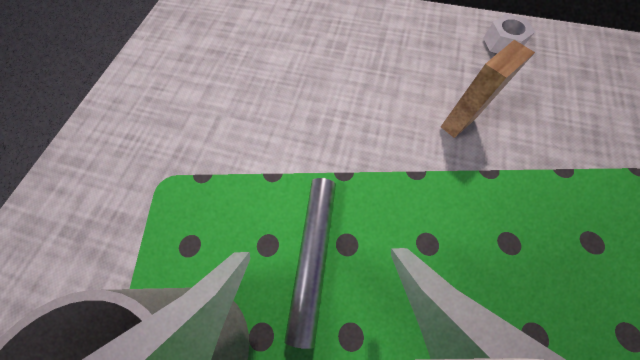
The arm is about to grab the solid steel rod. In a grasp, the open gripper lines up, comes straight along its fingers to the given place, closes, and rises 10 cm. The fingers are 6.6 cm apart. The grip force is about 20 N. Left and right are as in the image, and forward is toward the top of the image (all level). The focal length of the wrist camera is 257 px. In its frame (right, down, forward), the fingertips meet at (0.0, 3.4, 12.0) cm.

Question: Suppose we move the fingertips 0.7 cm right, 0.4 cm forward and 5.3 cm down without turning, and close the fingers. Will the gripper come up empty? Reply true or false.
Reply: false

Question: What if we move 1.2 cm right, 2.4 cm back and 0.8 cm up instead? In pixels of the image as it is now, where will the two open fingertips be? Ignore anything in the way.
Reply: (267, 314) and (431, 311)

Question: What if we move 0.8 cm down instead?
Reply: (254, 256) and (387, 253)
